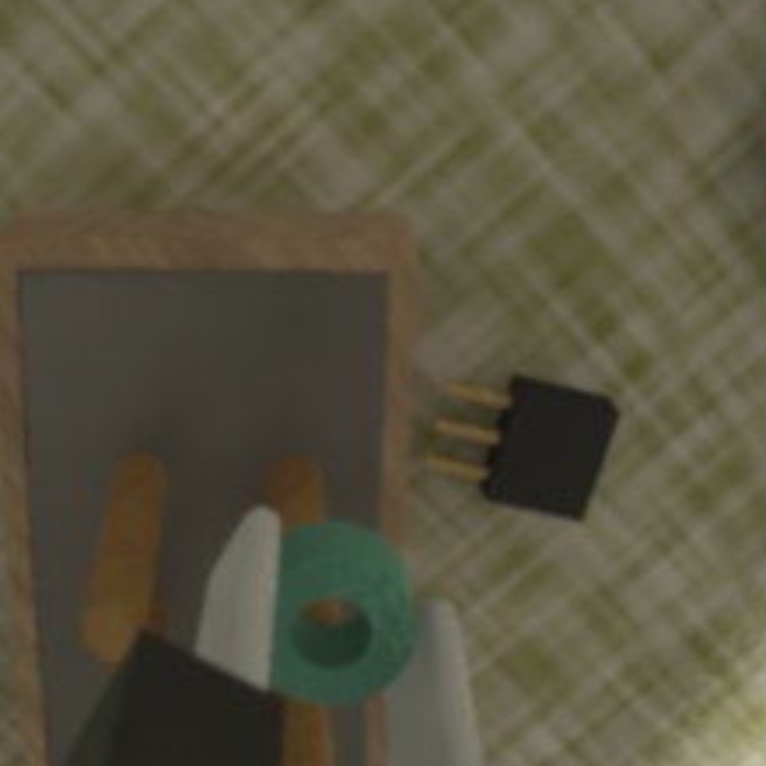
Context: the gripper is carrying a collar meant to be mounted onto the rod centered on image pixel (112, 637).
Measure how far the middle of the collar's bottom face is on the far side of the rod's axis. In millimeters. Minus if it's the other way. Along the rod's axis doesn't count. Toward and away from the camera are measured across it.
-11.2
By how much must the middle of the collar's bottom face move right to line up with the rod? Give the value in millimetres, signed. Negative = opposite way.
-29.6
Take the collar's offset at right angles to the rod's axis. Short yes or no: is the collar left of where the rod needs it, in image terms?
No
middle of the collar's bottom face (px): (329, 592)
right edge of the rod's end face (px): (136, 638)
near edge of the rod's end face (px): (112, 616)
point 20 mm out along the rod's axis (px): (99, 714)
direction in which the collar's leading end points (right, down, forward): [-0.02, -0.36, 0.93]
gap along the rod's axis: 5.3 mm
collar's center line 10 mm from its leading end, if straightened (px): (334, 628)
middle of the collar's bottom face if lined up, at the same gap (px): (109, 656)
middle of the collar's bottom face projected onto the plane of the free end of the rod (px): (327, 574)
